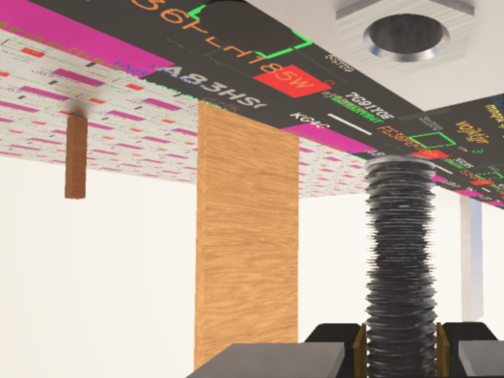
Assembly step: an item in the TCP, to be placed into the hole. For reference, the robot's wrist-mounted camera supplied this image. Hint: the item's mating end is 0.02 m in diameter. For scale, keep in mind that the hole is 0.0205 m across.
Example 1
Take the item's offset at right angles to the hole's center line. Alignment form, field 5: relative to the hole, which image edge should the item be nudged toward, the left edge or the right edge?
Right edge
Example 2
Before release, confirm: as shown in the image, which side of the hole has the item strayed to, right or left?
Left
